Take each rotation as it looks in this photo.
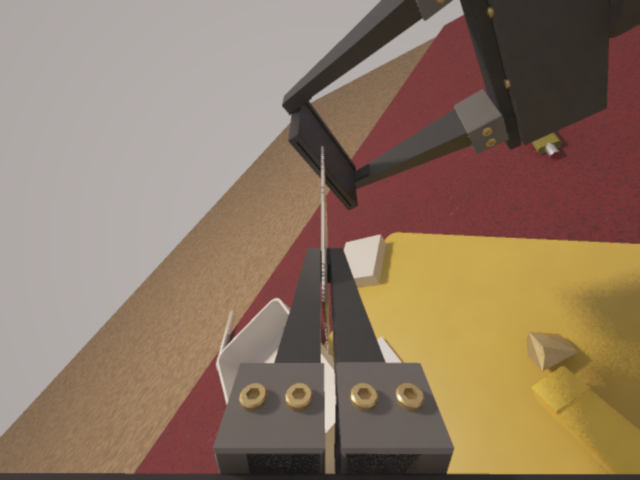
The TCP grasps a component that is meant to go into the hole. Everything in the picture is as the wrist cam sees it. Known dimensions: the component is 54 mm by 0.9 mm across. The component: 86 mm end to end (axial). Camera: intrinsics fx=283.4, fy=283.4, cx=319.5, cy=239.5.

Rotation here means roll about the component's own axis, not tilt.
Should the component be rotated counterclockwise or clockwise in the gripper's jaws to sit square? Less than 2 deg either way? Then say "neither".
Clockwise
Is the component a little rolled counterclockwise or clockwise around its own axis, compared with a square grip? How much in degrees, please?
3 deg counterclockwise
